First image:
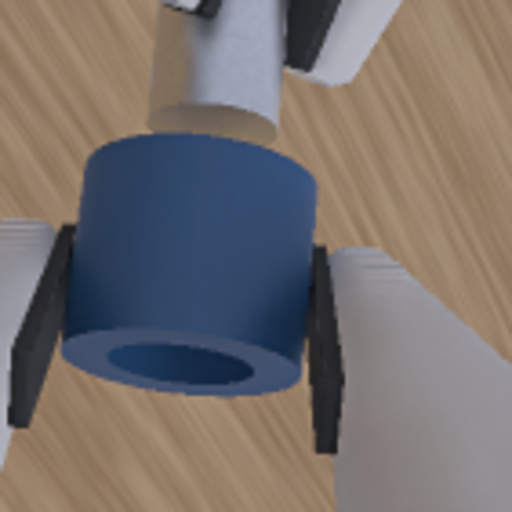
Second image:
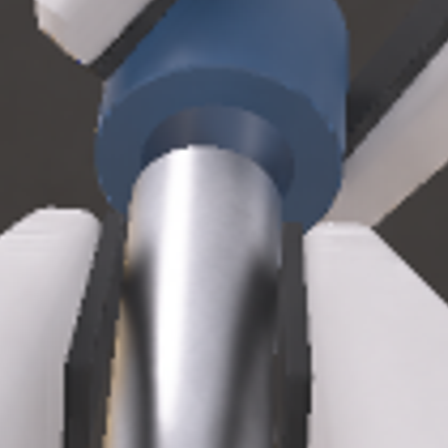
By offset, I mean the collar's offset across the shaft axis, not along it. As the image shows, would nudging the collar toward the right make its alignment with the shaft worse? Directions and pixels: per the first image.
No
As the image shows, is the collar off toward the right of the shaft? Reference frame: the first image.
No
